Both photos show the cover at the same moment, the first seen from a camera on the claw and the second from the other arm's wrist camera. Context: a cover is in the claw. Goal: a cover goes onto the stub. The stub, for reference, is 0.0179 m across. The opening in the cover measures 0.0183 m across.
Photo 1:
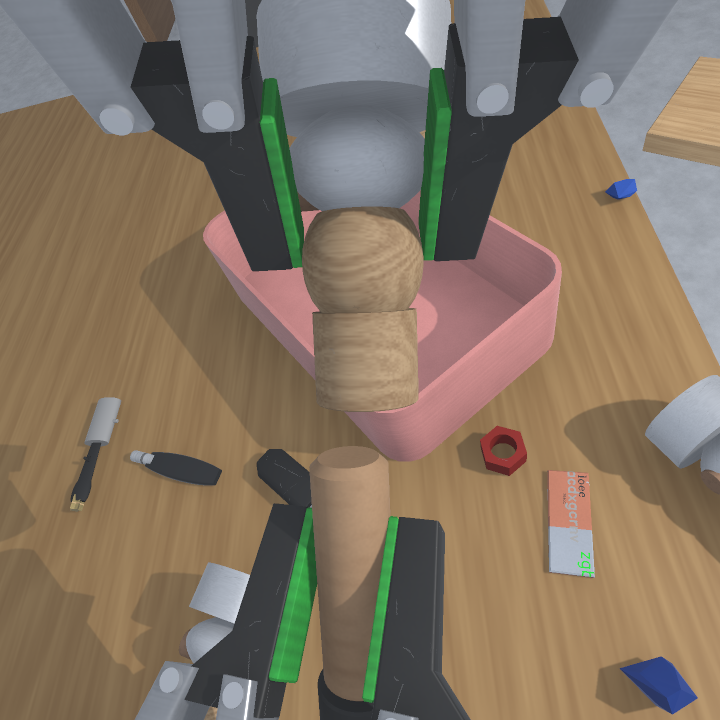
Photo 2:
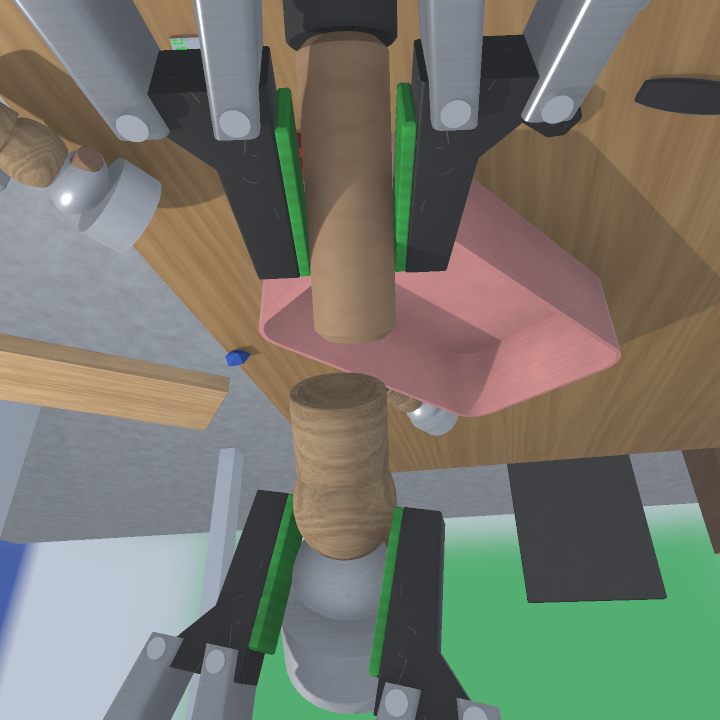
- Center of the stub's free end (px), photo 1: [348, 456]
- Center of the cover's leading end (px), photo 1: [367, 400]
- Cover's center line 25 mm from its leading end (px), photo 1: [363, 286]
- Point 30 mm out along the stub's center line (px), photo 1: [341, 324]
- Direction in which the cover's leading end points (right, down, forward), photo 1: [0.04, 0.99, 0.13]
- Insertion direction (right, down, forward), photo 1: [0.05, 0.98, 0.18]
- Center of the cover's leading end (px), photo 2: [337, 389]
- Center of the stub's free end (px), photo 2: [355, 335]
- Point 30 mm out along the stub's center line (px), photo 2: [361, 458]
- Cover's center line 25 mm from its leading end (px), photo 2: [343, 483]
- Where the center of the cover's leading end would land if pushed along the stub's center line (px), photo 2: [334, 334]
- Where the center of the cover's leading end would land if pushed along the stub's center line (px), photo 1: [370, 455]
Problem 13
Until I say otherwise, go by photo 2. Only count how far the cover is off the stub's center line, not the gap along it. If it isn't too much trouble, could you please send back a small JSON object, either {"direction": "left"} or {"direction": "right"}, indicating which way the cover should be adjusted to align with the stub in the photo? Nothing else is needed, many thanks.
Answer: {"direction": "right"}
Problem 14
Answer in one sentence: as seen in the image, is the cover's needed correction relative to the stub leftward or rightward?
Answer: Its needed correction is rightward.
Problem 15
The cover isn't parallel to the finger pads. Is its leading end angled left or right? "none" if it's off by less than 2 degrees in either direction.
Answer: none
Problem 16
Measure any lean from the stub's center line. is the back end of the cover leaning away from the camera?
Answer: yes
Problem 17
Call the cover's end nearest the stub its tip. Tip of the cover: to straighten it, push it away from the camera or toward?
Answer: Away
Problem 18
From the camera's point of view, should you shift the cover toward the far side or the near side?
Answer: The near side
